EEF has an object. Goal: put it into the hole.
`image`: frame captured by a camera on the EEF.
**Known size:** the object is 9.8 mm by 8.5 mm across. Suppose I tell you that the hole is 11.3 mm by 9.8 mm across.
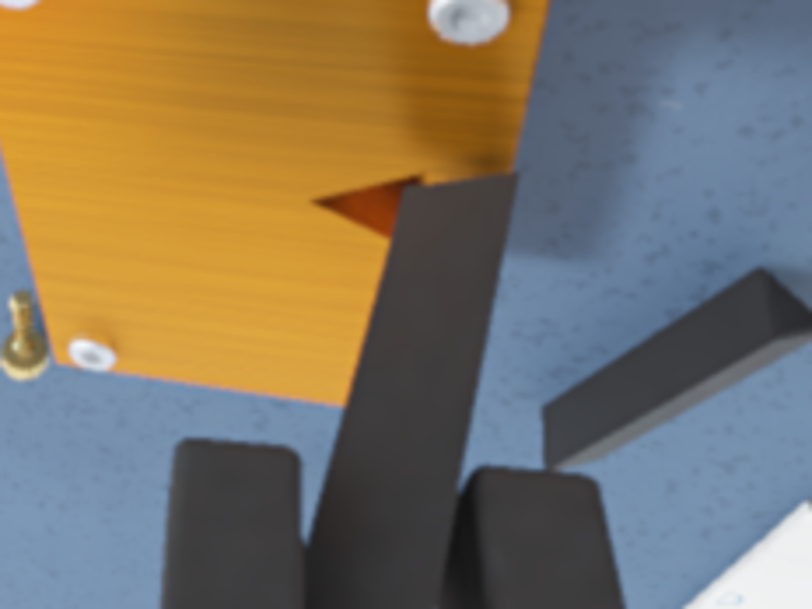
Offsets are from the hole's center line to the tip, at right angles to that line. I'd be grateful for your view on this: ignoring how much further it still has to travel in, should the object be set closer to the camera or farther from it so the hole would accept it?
farther
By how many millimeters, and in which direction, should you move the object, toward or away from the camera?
5.6 mm away from the camera
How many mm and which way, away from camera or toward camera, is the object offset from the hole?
5.6 mm toward the camera.
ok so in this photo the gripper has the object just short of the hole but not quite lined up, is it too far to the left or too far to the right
too far to the right
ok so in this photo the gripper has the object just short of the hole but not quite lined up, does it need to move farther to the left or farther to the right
farther to the left
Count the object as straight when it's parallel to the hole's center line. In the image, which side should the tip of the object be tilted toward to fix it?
Left
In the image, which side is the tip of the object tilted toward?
Right
